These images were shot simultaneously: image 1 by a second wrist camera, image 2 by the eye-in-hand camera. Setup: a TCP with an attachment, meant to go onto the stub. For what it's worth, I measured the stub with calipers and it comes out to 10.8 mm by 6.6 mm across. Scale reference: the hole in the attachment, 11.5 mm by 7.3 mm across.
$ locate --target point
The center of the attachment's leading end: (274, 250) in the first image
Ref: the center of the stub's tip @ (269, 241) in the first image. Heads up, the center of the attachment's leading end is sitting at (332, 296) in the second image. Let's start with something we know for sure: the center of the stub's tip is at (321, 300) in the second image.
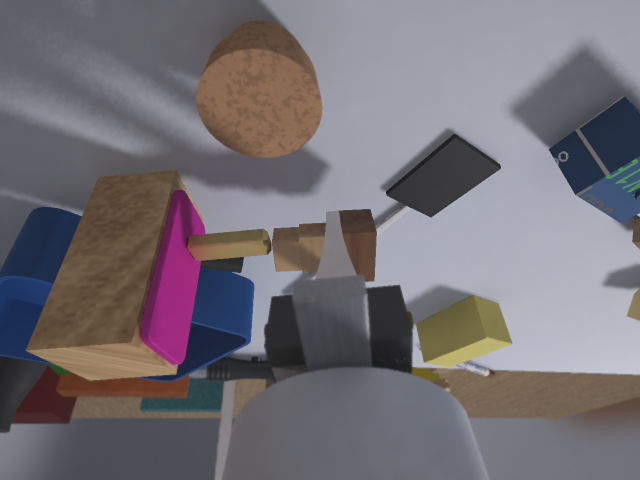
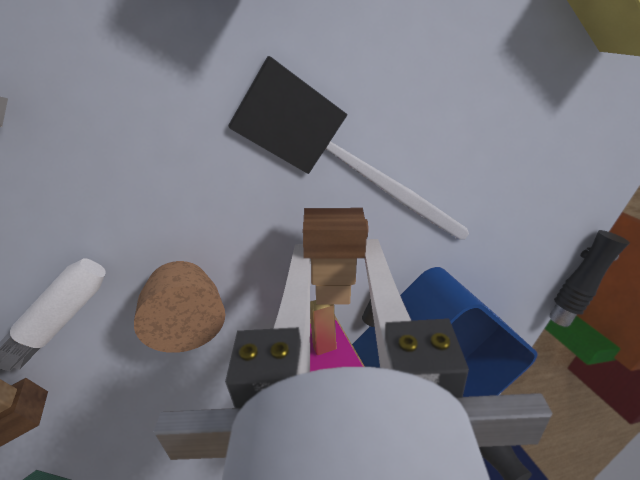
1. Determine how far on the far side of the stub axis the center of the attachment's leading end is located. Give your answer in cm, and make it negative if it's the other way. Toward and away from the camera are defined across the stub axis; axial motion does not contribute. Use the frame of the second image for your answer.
0.13
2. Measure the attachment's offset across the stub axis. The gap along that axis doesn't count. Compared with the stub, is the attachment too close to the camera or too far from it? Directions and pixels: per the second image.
Too far
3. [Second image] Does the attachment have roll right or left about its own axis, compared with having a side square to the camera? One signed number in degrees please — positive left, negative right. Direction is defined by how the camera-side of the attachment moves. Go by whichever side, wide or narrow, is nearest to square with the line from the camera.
-2.4
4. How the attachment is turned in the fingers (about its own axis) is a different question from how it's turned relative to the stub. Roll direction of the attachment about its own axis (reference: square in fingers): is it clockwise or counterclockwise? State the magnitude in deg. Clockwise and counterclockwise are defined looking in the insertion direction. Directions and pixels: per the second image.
Counterclockwise, 0.1°
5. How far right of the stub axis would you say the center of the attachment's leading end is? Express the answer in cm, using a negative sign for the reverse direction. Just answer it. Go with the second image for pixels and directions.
0.55
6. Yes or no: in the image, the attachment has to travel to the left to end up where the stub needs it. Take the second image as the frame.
Yes
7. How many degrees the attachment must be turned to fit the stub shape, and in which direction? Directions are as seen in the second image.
20.4° counterclockwise
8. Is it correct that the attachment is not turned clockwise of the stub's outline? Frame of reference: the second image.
No
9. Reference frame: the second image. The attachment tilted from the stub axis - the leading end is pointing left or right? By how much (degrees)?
Left, 3.3°
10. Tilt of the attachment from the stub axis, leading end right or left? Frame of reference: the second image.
Left
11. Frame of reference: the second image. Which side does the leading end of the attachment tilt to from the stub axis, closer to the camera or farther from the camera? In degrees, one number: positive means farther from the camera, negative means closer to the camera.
-1.0
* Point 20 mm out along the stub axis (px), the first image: (318, 237)
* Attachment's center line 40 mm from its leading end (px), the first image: (369, 245)
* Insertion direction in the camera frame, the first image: [-0.99, 0.09, 0.05]
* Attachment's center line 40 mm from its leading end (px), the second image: (334, 220)
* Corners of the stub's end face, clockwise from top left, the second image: (311, 300), (327, 295), (331, 301), (314, 306)
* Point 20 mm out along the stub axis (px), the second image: (318, 266)
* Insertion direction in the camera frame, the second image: [0.06, 0.83, 0.55]
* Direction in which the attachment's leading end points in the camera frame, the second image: [0.00, 0.84, 0.54]
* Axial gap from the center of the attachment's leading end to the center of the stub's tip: 0.11 cm
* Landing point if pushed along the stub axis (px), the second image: (332, 298)
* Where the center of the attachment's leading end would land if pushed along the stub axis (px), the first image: (272, 250)
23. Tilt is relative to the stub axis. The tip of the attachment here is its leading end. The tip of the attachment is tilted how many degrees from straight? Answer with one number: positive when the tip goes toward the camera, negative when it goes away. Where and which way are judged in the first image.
+2.7°
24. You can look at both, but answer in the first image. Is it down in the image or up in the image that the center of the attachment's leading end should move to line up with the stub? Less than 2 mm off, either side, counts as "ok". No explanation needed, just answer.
Up
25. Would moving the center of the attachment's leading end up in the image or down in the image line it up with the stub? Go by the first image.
Up
